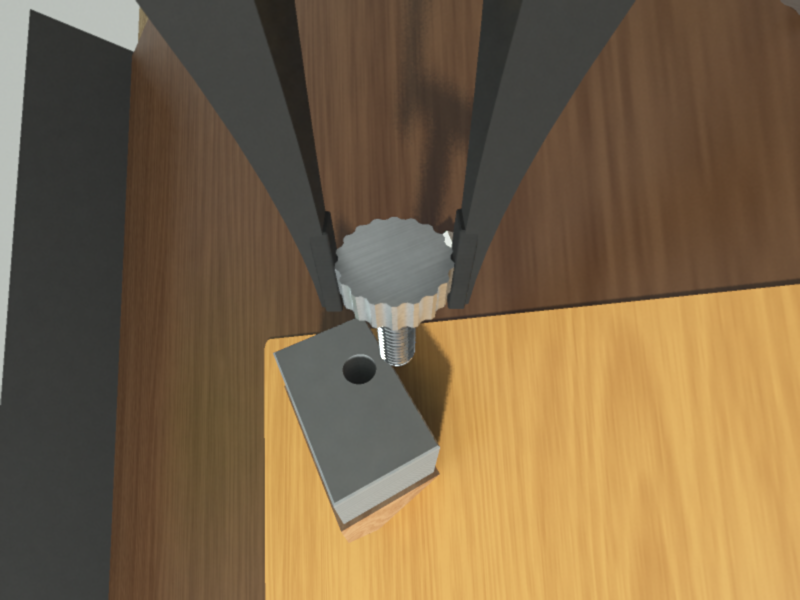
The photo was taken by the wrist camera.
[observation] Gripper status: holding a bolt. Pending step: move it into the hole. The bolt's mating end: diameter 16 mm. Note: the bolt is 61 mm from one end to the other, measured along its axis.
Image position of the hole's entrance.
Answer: [359, 368]
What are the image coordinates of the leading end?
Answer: [397, 350]
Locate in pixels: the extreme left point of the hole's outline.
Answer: [342, 370]
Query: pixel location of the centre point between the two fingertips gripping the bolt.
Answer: [395, 299]
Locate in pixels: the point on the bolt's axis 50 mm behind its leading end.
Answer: [395, 280]
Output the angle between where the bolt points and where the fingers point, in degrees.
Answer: 2°
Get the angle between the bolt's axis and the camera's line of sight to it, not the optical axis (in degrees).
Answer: 29°
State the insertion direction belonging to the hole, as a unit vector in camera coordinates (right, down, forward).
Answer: [-0.01, 0.61, 0.79]
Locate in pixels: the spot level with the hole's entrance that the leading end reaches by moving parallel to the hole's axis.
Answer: [397, 370]
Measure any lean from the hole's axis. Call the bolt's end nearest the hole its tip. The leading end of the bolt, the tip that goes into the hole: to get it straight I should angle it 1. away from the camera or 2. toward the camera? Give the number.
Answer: 2
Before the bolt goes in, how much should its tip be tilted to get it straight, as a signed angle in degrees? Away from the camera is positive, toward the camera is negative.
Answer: -2°
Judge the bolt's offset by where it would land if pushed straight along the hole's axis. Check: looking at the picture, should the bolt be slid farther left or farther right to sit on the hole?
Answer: Farther left
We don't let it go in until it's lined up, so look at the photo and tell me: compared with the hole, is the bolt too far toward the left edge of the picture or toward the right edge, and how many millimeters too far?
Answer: Toward the right edge, 18.0 mm
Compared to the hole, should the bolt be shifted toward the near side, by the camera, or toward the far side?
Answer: Toward the far side, 2.8 mm.
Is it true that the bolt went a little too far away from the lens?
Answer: No
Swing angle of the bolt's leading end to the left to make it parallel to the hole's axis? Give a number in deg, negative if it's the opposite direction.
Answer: 1
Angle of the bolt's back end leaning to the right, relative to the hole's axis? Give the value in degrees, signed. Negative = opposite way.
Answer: -1
